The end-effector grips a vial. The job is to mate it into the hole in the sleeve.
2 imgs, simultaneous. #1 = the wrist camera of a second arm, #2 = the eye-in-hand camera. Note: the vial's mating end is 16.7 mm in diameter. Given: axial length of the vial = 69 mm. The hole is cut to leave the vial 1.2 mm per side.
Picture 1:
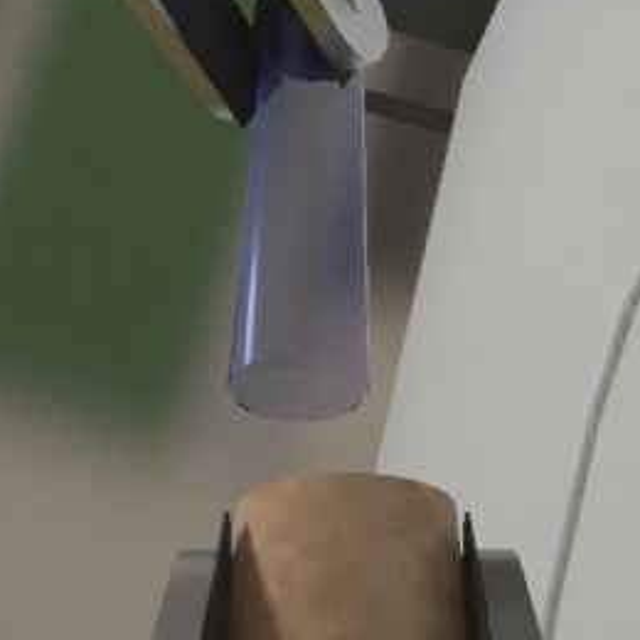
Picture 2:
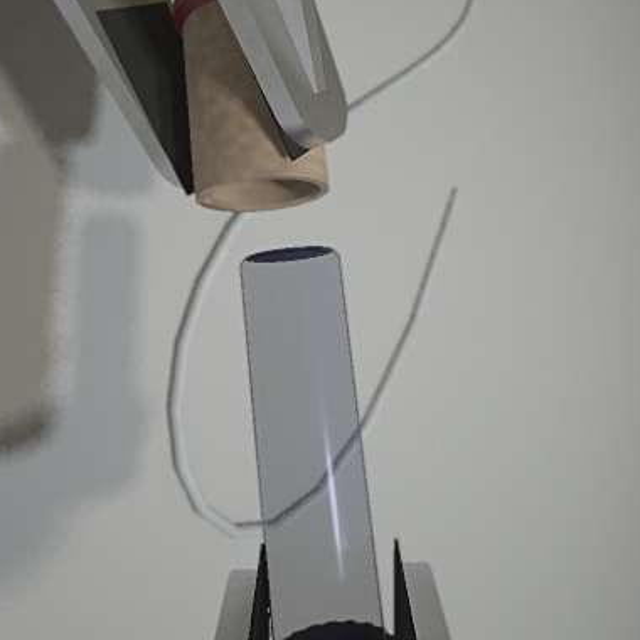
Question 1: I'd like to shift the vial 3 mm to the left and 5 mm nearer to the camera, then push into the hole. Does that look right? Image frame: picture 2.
Not yet. That move goes the wrong way. Shift the vial 3 mm to the left and 5 mm further from the camera. Then guide it straight in.
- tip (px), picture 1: (298, 396)
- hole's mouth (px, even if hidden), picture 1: (347, 511)
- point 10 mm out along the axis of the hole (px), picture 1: (347, 417)
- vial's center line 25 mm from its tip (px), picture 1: (305, 215)
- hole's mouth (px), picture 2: (263, 196)
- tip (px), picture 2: (289, 254)
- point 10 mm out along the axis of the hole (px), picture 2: (268, 251)
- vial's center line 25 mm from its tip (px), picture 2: (305, 410)
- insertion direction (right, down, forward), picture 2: [-0.12, -0.98, 0.17]
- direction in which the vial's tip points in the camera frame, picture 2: [-0.12, -0.98, 0.17]
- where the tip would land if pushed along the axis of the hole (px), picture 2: (282, 186)
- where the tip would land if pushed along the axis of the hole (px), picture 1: (293, 506)
